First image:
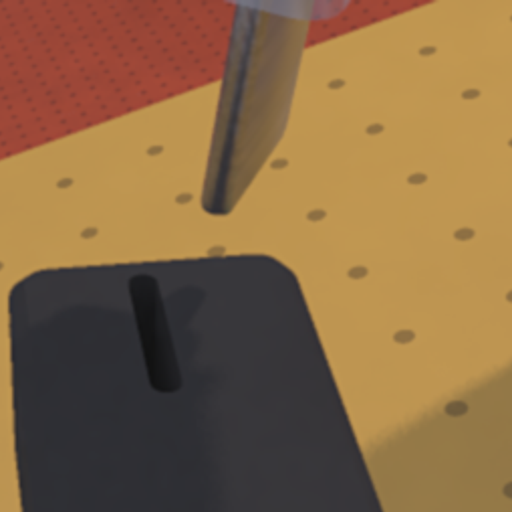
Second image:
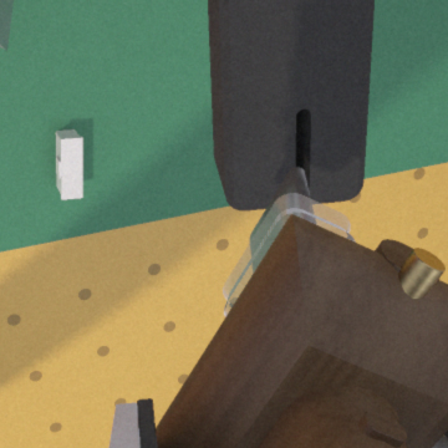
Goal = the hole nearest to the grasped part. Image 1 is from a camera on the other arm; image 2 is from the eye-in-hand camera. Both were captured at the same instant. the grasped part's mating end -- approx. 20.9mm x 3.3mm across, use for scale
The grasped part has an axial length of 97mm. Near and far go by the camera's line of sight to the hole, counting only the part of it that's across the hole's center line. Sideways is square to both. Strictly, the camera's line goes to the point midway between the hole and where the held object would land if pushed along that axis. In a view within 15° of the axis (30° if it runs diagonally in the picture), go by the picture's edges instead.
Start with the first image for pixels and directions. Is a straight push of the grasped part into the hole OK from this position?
No. Tilt the grasped part's tail end 6° to the left, pivoting on its tip. Roll it 29° anticlockwise, as seen from its tail end. Move the grasped part 8 mm to the left and 6 mm toward the viewer. Then push it straight in.
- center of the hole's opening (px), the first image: (153,330)
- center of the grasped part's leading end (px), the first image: (243,168)
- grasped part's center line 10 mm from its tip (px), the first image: (261,79)
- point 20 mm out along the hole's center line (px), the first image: (160,169)
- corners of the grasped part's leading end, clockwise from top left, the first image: (258,124), (286,131), (227,218), (197,209)
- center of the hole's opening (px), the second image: (303,152)
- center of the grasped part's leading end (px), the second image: (276,205)
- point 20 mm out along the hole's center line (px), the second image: (322,190)
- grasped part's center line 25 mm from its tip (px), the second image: (285,264)
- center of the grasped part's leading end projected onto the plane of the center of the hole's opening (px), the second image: (263,172)
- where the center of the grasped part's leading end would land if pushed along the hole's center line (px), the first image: (232,302)
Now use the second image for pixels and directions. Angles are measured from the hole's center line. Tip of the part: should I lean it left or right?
Left.
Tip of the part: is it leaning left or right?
Right.
